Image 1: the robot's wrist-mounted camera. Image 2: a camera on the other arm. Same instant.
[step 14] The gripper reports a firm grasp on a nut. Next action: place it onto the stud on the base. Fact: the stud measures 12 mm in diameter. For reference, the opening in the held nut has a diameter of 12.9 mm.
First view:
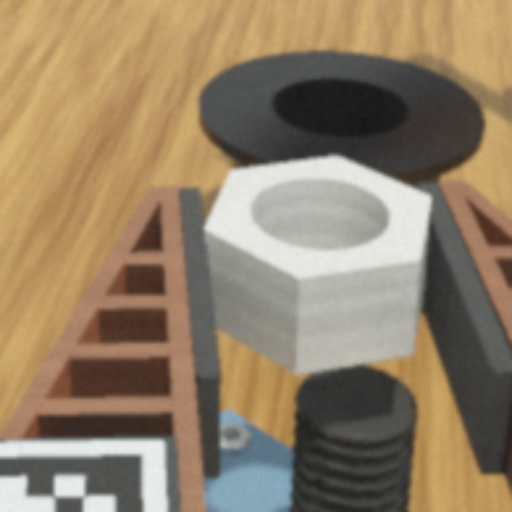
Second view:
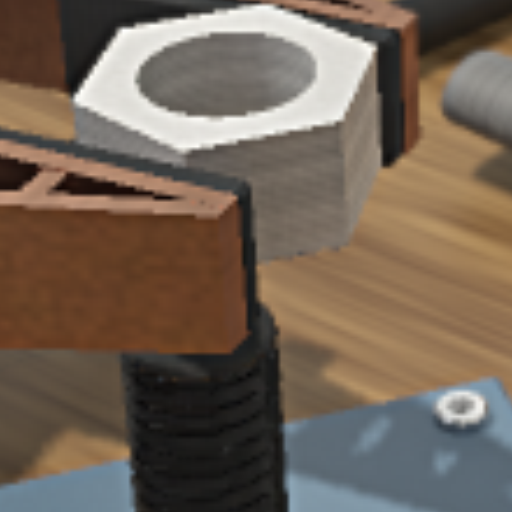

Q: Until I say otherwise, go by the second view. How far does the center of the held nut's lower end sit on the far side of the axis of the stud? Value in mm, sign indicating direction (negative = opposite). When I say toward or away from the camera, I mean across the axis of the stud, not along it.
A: +2.7

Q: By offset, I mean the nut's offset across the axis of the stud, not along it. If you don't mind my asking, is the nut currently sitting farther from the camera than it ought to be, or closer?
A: farther

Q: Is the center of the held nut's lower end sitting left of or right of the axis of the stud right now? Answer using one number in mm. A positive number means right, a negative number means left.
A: +3.5

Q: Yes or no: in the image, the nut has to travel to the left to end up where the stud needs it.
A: Yes
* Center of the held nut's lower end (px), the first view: x=315, y=306
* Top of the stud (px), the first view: x=356, y=397
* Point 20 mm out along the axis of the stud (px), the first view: x=369, y=214
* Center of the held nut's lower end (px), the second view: x=236, y=196
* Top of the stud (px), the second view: x=197, y=326
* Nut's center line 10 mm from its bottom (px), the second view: x=226, y=75
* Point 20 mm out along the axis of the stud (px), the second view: x=178, y=90
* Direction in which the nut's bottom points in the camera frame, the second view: [0.03, 0.89, 0.46]
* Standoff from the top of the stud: 9.2 mm
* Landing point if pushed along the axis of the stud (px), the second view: x=243, y=301
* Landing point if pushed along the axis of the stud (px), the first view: x=311, y=387

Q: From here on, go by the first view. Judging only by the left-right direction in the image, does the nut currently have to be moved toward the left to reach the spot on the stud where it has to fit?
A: No

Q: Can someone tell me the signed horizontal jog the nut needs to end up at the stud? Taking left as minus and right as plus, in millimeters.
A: +4.4 mm
